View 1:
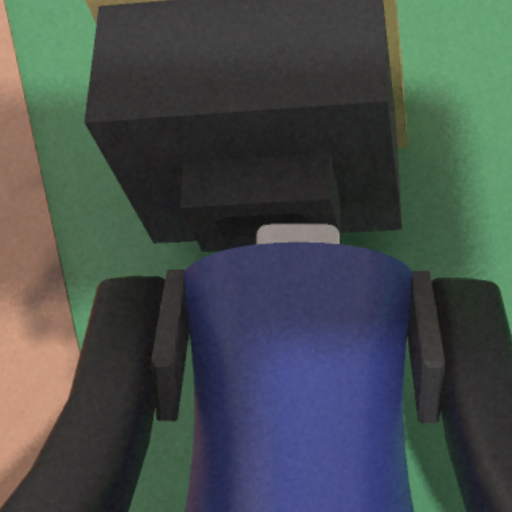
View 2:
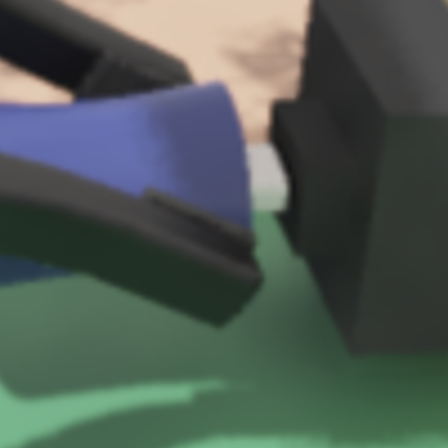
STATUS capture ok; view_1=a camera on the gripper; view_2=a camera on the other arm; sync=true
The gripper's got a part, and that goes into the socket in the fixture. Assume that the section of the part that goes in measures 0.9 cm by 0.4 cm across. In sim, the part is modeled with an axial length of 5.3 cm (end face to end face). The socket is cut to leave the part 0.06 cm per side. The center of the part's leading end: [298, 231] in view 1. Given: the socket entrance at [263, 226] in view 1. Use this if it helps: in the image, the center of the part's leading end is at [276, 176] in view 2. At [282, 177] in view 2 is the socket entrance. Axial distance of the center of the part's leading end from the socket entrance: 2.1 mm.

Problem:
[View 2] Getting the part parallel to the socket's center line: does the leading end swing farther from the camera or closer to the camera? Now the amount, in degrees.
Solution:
farther, 1.0 deg
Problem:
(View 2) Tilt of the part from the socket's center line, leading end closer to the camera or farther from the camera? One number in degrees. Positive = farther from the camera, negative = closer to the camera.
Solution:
-1.0
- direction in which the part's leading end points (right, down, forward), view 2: [0.99, -0.07, 0.15]
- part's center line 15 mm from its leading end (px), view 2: [144, 184]
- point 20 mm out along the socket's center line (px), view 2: [110, 181]
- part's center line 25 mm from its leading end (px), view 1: [299, 465]
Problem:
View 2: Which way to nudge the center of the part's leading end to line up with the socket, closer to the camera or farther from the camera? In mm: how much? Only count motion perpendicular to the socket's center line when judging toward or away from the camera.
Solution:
farther, 5.0 mm
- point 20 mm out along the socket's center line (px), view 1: [259, 401]
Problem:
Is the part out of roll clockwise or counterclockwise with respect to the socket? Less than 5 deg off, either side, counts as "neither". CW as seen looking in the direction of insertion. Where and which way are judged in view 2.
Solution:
clockwise
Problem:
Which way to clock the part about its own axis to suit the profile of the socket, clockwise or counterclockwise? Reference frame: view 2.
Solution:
counterclockwise
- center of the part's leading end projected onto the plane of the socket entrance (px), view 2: [294, 176]
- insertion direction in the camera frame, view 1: [0.01, -0.85, 0.53]
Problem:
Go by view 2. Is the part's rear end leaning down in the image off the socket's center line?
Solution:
yes
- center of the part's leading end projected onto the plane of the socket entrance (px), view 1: [298, 214]
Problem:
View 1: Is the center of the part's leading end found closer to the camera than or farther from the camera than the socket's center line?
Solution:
closer
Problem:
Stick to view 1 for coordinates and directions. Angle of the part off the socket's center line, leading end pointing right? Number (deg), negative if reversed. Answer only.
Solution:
-0.3
